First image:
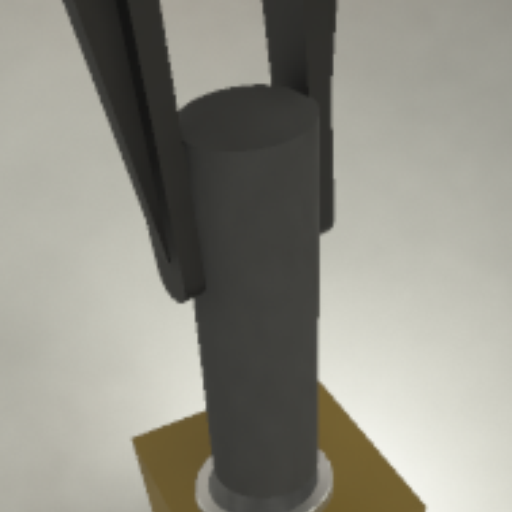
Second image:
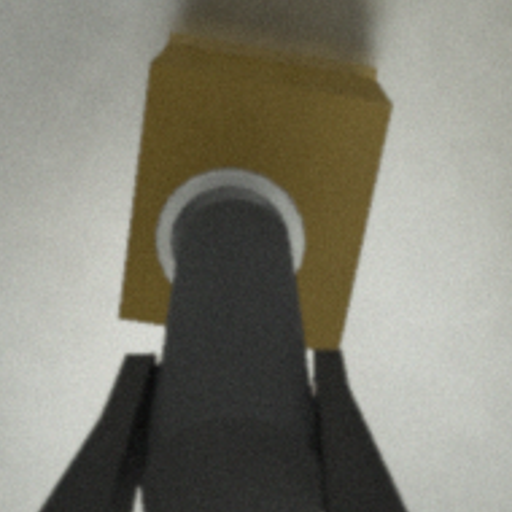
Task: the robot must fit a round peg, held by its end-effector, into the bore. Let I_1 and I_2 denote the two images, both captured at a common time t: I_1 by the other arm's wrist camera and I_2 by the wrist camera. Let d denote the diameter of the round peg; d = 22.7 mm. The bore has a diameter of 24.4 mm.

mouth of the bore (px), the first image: x=262, y=478
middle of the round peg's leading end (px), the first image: x=265, y=460
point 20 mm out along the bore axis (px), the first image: x=251, y=406
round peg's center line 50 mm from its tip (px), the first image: x=253, y=249
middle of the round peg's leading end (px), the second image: x=234, y=252
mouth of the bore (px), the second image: x=230, y=243
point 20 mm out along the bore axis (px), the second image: x=224, y=281
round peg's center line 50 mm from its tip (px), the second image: x=234, y=393
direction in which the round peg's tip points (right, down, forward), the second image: [-0.03, -0.37, 0.93]
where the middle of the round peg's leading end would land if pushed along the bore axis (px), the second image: x=235, y=244
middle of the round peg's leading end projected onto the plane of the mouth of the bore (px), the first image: x=267, y=476

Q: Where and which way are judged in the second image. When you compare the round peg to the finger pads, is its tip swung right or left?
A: left

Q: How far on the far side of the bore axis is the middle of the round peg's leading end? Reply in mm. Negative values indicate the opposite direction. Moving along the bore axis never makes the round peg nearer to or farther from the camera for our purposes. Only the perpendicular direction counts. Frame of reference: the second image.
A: 0.0

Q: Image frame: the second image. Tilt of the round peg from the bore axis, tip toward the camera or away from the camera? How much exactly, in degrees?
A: toward, 3.1°

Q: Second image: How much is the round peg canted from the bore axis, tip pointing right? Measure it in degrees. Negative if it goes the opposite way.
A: -2.8

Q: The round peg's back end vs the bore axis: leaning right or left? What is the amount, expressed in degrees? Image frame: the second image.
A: right, 2.8°

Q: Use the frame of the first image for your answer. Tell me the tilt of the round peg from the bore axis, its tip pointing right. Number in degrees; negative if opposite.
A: -3.6
